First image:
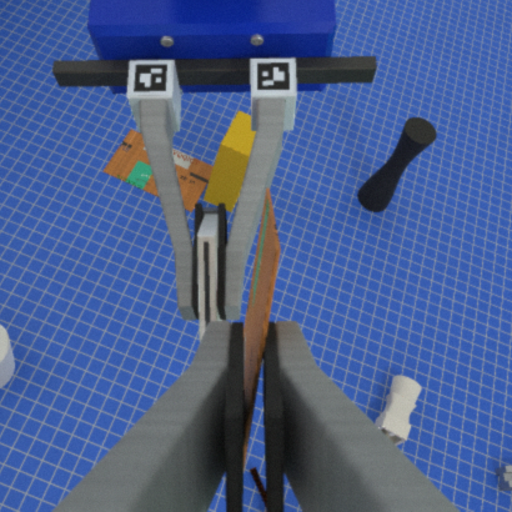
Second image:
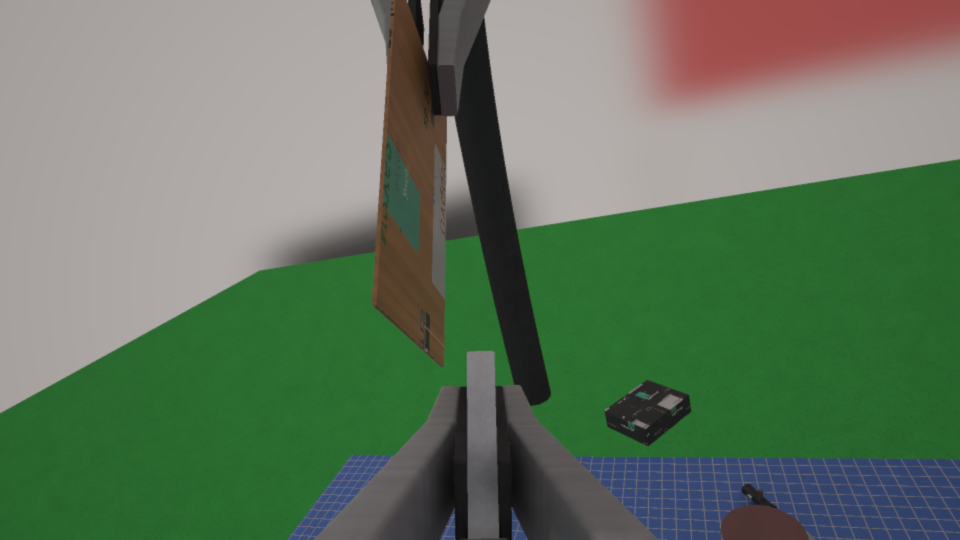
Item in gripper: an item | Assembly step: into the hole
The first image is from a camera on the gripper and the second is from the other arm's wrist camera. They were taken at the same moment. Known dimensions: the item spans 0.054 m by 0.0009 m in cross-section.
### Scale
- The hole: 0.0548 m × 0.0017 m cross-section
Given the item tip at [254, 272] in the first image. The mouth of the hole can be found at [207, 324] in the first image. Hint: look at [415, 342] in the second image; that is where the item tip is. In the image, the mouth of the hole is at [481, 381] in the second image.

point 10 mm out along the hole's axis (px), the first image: [205, 335]
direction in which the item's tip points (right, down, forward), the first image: [0.03, -0.13, 0.99]
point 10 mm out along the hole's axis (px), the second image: [480, 344]
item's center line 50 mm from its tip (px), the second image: [421, 159]
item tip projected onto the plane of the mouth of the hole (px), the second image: [414, 364]
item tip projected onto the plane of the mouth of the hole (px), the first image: [254, 268]
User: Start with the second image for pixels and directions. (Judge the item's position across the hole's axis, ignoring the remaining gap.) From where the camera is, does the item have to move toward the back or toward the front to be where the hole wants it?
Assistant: back
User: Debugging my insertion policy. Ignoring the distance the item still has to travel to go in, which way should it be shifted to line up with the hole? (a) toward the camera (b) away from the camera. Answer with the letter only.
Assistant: b
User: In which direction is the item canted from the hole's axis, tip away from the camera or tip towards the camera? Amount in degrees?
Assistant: away, 1 deg
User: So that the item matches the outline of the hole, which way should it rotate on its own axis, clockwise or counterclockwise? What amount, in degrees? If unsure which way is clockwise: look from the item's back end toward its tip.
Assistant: counterclockwise, 9 deg
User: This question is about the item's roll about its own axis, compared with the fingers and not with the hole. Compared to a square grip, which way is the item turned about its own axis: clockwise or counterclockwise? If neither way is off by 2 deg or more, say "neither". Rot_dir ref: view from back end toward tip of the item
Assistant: clockwise
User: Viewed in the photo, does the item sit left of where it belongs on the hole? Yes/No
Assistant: Yes
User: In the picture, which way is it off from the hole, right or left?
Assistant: left
